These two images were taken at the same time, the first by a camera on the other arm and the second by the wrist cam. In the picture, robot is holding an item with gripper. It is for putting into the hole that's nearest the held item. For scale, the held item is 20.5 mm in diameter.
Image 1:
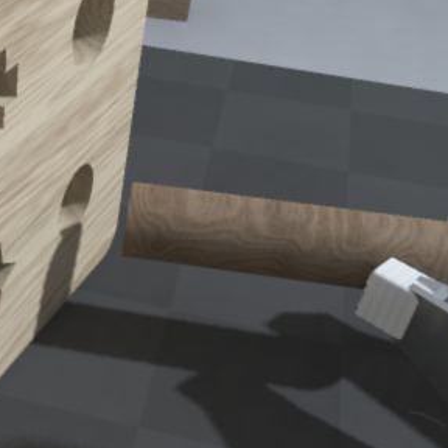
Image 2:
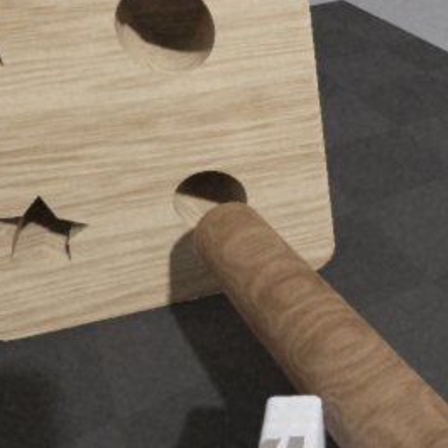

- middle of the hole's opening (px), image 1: [76, 200]
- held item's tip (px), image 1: [127, 219]
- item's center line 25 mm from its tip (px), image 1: [219, 231]
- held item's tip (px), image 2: [227, 234]
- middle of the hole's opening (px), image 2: [211, 201]
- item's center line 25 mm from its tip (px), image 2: [267, 280]
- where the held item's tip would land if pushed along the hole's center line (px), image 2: [223, 206]
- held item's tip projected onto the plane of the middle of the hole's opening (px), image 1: [80, 203]

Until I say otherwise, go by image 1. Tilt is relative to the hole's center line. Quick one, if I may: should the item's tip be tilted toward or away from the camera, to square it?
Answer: Away

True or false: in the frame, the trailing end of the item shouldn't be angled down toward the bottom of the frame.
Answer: False

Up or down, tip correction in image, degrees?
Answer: Up 11.3°

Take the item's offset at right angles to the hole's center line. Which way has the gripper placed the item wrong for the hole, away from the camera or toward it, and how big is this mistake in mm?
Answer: Away from the camera, 4 mm.

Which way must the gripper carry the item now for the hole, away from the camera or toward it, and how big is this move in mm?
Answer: Toward the camera, 4 mm.

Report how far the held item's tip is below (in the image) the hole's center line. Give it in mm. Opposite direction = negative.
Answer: 0

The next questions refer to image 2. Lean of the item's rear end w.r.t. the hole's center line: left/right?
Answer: right

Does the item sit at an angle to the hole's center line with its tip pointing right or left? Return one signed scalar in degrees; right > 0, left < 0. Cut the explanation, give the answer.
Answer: -18.0
